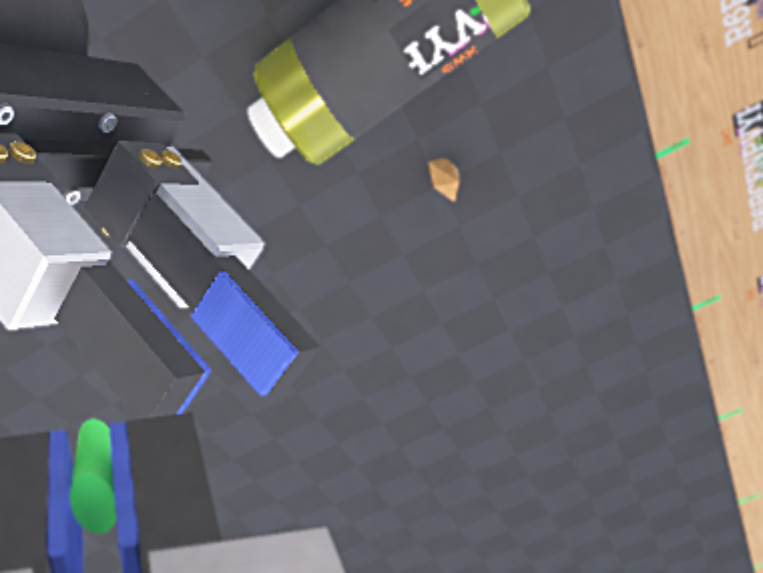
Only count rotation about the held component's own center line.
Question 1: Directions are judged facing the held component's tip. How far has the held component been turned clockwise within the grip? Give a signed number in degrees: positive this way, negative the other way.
11
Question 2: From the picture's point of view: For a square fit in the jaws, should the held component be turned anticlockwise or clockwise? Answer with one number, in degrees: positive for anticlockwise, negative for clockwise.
-11
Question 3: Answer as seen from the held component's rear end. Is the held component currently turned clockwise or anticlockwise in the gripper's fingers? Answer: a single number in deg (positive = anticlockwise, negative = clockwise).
11
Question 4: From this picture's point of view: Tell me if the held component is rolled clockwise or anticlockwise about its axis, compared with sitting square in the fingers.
Anticlockwise
